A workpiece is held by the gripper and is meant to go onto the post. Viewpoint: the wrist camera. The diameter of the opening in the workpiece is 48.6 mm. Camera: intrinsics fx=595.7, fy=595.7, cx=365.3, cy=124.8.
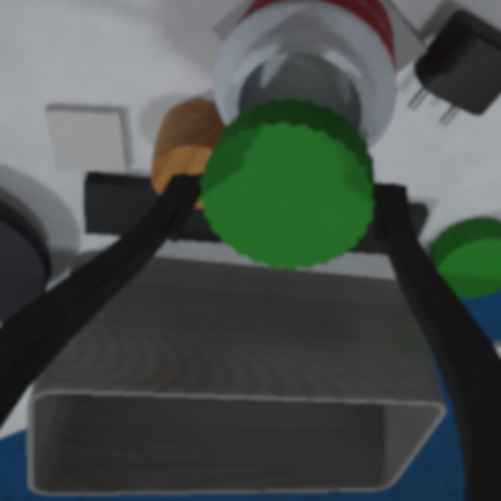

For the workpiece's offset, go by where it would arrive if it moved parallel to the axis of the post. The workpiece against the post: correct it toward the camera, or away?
toward the camera

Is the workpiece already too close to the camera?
No

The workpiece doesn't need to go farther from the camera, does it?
No, it doesn't.
